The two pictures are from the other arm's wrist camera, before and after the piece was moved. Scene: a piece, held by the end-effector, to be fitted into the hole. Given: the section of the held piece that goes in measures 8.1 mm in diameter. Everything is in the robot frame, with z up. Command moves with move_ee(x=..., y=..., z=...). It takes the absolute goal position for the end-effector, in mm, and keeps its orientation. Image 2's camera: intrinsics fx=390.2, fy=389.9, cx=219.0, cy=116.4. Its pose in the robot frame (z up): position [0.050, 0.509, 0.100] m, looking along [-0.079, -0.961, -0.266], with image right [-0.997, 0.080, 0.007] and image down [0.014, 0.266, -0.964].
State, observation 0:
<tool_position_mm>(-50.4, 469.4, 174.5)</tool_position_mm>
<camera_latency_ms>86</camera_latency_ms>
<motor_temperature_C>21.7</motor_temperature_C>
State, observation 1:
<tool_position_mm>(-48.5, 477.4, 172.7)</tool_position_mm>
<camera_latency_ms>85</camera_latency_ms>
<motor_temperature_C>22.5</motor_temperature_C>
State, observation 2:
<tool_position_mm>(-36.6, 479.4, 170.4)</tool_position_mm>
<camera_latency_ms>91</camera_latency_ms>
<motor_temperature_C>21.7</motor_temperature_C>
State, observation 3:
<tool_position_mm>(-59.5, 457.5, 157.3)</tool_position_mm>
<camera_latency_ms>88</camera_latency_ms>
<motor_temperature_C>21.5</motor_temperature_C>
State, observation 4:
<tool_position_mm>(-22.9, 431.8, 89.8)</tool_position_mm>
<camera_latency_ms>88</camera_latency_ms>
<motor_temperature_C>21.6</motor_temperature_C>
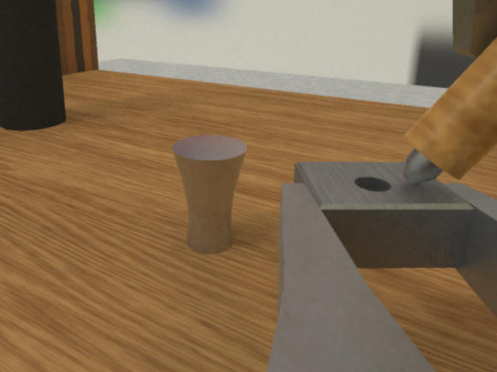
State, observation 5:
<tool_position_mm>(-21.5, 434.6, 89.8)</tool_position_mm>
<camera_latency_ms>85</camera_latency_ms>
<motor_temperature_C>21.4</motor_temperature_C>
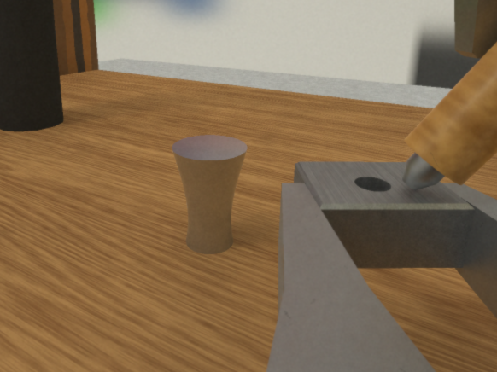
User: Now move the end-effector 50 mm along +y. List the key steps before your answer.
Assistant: Now at (-21.5, 434.6, 89.8)
Move by (0.0, 50.0, 0.0)
x: -21.5 + 0.0 = -21.5
y: 434.6 + 50.0 = 484.6
z: 89.8 + 0.0 = 89.8
Final answer: move_ee(x=-21.5, y=484.6, z=89.8)
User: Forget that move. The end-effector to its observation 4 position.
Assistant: move_ee(x=-22.9, y=431.8, z=89.8)
